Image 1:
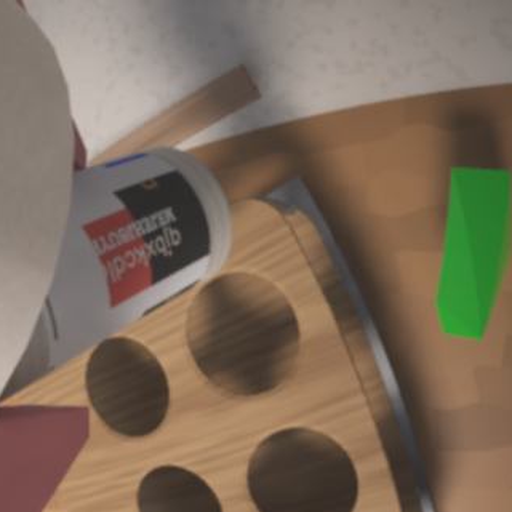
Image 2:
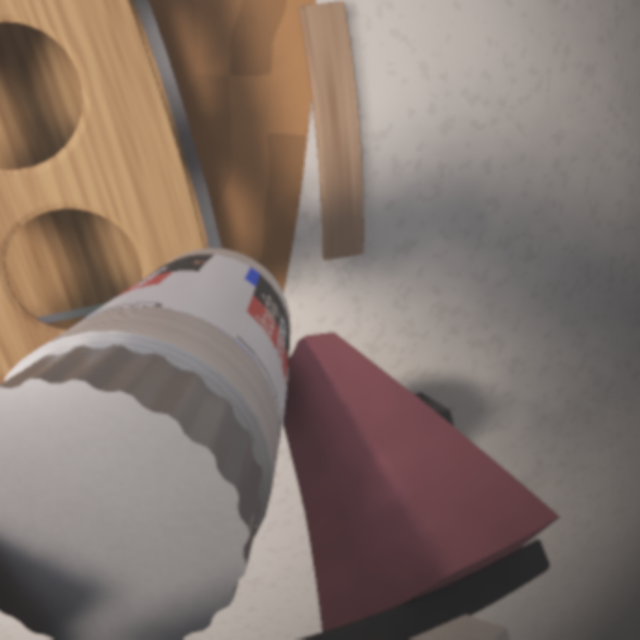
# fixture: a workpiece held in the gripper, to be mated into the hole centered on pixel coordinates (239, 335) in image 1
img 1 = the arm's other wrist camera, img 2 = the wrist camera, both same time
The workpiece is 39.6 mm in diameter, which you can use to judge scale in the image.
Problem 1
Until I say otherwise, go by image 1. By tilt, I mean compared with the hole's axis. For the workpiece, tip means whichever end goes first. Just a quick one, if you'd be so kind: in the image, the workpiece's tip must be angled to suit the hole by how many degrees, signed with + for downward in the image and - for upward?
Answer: +14°
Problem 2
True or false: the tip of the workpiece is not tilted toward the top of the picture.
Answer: False
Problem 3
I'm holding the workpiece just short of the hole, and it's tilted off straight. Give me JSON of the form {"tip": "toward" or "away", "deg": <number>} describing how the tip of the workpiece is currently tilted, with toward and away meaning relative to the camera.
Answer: {"tip": "toward", "deg": 17}
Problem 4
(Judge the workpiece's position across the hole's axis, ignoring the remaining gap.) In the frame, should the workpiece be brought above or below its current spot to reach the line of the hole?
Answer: Below
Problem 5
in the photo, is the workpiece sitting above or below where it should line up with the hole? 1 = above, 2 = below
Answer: 1
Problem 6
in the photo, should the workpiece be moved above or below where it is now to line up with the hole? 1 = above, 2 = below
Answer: 2
